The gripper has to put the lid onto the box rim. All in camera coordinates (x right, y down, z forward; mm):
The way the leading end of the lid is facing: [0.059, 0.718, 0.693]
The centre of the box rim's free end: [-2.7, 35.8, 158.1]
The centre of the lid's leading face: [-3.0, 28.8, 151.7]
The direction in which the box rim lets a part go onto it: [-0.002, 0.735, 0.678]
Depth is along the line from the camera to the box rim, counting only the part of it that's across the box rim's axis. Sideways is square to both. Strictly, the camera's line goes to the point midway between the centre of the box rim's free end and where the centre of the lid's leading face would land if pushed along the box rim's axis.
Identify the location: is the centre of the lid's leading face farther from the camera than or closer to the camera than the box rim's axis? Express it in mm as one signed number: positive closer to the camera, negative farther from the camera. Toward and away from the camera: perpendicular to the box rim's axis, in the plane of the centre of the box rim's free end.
-0.1
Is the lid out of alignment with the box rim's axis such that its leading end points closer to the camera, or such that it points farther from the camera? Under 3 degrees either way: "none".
none
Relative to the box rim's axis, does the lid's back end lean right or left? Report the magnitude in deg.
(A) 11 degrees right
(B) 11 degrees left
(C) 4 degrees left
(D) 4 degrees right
C
